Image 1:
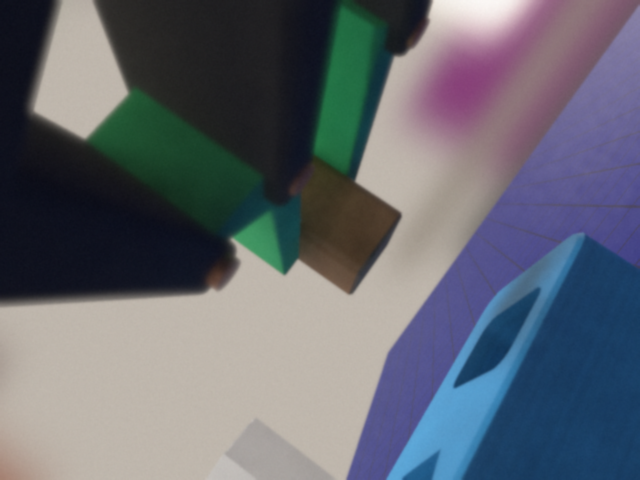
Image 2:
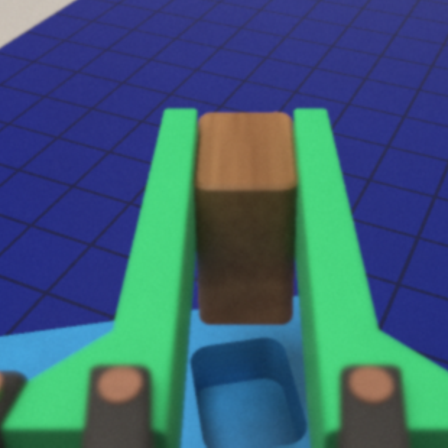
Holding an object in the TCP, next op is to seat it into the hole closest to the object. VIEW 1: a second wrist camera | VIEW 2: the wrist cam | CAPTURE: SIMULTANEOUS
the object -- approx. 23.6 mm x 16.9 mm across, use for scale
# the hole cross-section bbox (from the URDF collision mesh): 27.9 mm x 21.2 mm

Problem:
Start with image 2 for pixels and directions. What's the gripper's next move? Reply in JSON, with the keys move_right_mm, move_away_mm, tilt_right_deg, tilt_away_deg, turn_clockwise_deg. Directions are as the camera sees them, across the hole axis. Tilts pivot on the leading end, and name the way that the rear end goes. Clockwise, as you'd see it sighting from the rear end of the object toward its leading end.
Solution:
{"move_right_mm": 0.0, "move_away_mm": 0.0, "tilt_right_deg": 0, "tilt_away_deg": -1, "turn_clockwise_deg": -11}
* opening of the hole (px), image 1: (494, 340)
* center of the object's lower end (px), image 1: (375, 257)
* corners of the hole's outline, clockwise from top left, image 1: (488, 321), (546, 280), (501, 365), (448, 392)
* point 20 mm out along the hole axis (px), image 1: (416, 286)
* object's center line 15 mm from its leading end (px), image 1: (320, 220)
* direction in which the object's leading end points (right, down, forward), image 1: [0.81, 0.56, -0.15]
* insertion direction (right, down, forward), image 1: [0.81, 0.57, -0.13]
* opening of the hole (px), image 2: (246, 391)
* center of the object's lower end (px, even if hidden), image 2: (245, 281)
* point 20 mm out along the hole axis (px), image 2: (246, 323)
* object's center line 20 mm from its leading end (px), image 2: (245, 196)
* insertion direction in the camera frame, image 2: [0.00, 0.86, 0.51]
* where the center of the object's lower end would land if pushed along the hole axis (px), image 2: (246, 391)
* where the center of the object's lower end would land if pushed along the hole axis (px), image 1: (494, 340)
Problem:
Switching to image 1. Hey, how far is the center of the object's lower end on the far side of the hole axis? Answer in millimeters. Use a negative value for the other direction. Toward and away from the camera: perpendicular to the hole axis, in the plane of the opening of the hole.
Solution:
0.0
